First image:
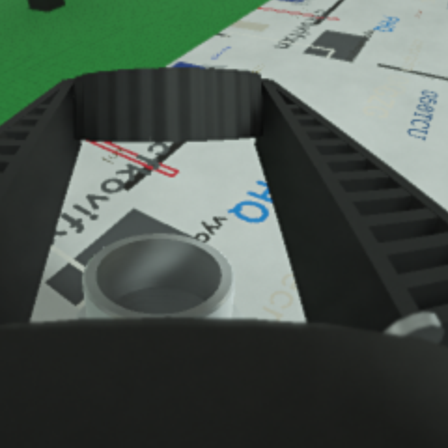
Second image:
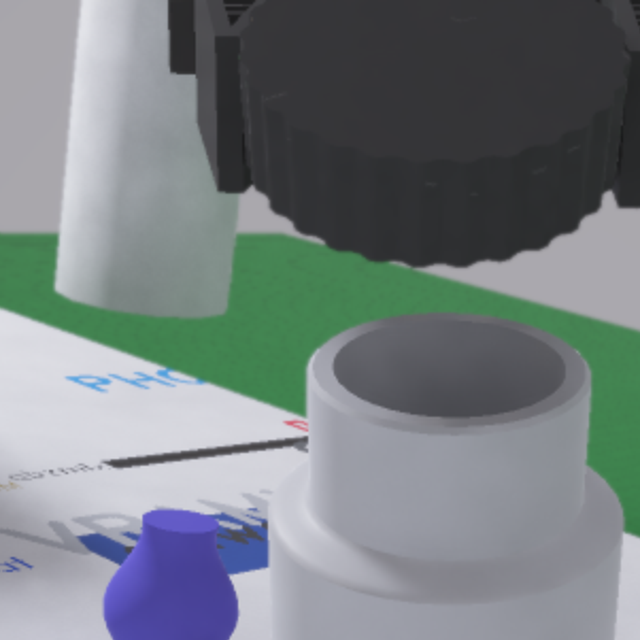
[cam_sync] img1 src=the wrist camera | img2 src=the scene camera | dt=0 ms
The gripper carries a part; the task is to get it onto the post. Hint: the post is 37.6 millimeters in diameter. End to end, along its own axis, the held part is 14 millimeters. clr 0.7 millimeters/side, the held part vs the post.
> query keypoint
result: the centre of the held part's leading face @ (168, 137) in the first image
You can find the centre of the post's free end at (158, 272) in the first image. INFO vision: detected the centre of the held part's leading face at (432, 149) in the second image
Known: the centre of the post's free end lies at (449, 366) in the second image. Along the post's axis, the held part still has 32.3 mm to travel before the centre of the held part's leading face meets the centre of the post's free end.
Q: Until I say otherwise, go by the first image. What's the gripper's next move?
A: Swing the part's back end 18° towards the camera, pivoting on its leading end. Move the part 2.4 mm left and 9.4 mm towards the camera. Then guide it straight on.
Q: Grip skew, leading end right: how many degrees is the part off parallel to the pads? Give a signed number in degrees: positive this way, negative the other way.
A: 1
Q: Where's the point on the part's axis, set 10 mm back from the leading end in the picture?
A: (167, 95)
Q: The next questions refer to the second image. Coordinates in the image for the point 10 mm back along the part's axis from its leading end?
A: (434, 76)
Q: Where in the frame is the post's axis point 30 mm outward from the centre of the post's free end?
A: (455, 144)
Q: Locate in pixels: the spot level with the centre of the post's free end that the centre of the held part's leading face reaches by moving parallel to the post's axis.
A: (428, 396)
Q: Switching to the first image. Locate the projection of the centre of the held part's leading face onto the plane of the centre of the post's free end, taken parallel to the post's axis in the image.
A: (168, 250)
